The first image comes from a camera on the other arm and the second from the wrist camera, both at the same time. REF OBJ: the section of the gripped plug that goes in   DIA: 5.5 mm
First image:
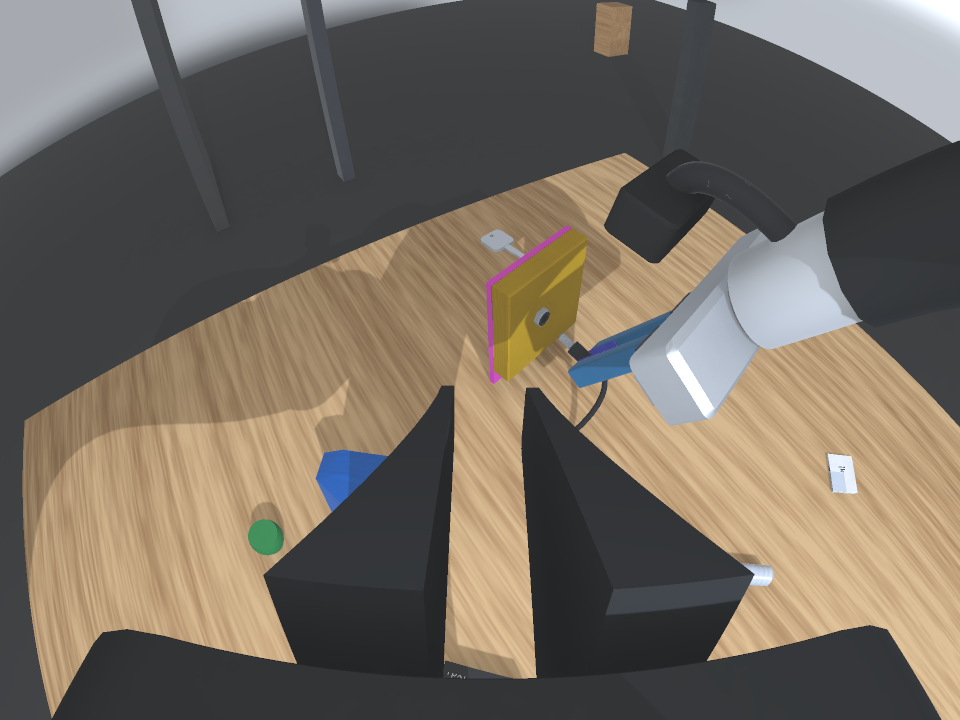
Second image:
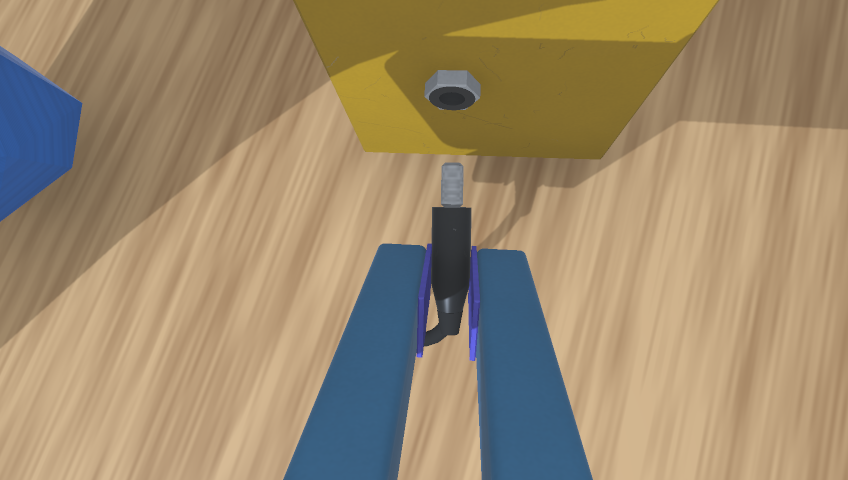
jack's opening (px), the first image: x=544, y=318
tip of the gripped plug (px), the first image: x=560, y=335
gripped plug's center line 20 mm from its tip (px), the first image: x=582, y=355
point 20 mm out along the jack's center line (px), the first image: x=568, y=334
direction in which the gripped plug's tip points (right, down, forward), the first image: [-0.71, -0.68, 0.18]
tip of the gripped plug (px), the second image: x=452, y=162
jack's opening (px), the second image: x=452, y=98
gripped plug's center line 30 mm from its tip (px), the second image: x=450, y=282
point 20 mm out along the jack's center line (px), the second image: x=447, y=177
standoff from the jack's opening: 14 mm
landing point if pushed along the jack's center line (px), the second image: x=455, y=112
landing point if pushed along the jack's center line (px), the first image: x=544, y=324

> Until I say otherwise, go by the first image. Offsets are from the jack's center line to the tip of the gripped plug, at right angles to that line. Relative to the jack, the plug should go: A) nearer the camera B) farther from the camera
A

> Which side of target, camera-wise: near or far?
Far.

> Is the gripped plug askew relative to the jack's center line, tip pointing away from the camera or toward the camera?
toward

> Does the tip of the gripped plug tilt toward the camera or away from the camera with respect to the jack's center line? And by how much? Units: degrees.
toward, 16°

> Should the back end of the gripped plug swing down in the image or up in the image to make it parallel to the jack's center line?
up

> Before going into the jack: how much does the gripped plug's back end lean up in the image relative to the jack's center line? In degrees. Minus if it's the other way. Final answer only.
-10

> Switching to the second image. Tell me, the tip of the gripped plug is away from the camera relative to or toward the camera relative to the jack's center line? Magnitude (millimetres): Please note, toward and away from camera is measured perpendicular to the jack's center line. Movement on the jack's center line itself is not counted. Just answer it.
away, 7 mm

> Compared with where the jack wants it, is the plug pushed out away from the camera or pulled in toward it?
Pushed out

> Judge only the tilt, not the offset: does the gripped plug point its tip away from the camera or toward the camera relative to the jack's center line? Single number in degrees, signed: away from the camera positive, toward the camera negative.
-18

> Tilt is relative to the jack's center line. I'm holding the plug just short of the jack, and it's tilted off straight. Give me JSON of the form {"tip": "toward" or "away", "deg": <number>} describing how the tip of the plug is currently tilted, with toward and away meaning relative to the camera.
{"tip": "toward", "deg": 18}
